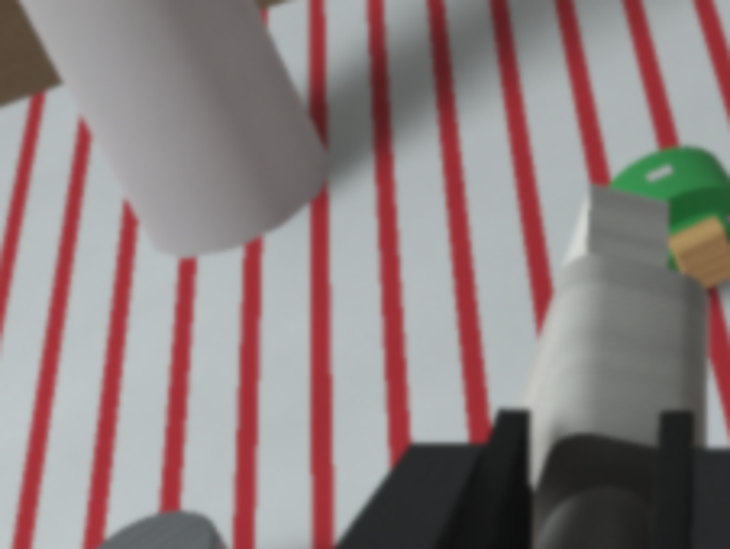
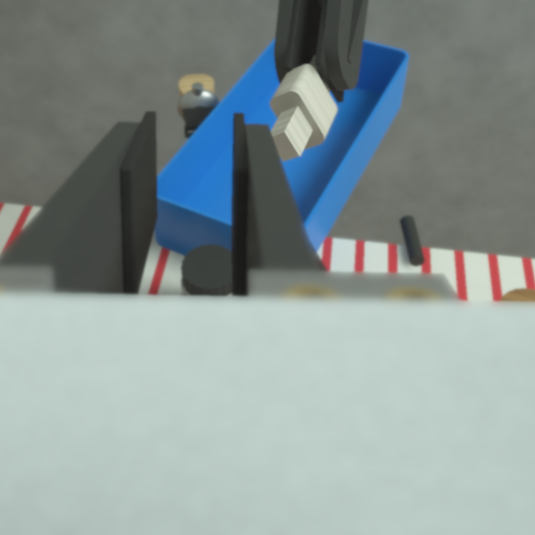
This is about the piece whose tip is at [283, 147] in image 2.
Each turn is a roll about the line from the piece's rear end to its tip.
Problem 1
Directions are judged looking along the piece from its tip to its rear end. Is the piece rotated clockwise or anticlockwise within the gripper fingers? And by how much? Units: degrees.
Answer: 16° anticlockwise
